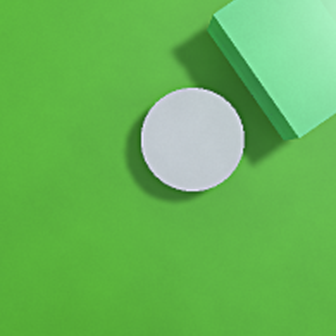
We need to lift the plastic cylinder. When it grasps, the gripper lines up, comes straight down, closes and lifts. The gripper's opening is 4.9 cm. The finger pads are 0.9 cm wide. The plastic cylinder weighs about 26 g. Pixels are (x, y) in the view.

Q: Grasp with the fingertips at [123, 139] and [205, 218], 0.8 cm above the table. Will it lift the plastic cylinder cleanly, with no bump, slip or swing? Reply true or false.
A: false
